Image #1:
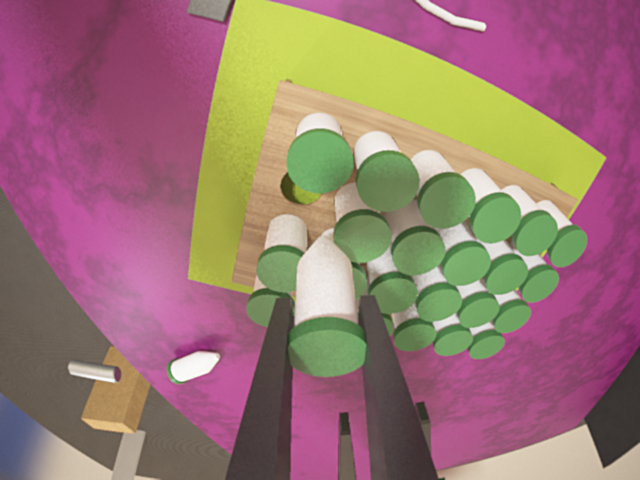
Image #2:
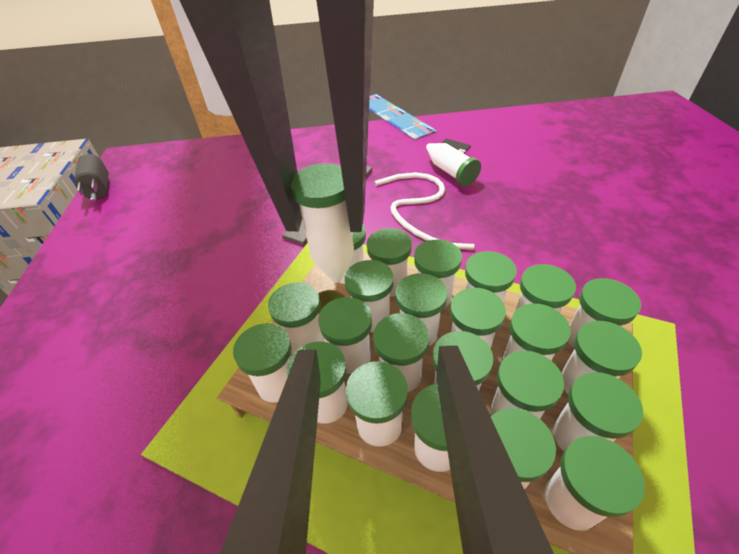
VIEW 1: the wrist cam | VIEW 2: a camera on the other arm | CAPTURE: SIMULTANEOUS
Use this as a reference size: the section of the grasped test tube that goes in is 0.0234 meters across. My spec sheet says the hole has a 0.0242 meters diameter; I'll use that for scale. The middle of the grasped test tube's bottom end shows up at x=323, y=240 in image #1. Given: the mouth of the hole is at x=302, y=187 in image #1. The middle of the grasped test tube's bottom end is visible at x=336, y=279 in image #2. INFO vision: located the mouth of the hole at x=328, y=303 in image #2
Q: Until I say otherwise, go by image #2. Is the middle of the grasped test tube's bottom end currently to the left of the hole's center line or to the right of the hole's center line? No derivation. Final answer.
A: Right
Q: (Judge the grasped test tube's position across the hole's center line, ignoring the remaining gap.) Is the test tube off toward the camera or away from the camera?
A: toward the camera
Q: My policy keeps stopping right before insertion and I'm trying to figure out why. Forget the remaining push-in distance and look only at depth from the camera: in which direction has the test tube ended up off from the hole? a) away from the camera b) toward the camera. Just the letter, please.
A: b
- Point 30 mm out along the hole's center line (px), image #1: x=300, y=215
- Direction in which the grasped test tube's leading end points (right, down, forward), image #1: [-0.01, -0.59, 0.81]
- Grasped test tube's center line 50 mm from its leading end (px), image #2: x=325, y=208
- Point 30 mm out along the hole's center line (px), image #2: x=322, y=271
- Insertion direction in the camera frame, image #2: [0.05, 0.68, 0.73]
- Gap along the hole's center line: 35.2 mm
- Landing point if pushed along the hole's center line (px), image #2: x=342, y=316
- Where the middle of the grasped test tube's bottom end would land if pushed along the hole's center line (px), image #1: x=322, y=203
